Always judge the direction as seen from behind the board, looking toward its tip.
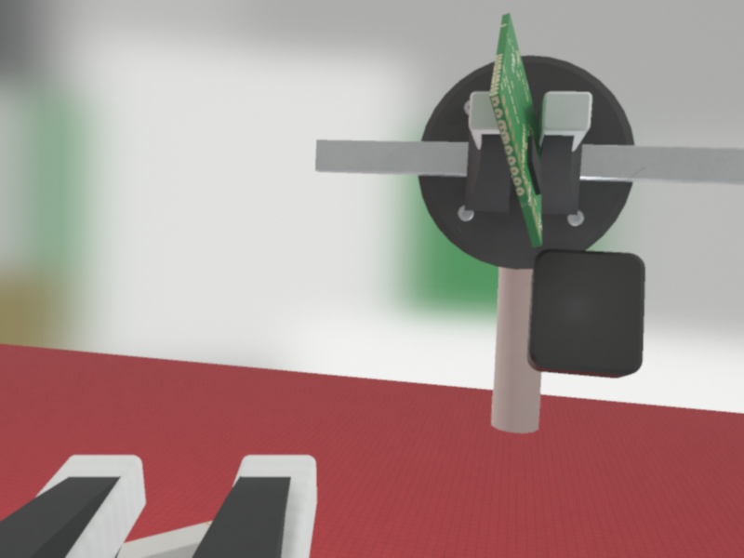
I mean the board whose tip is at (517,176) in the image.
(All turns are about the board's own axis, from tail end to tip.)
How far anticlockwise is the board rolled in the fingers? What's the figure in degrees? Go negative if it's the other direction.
-17
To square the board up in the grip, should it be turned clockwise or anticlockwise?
Anticlockwise
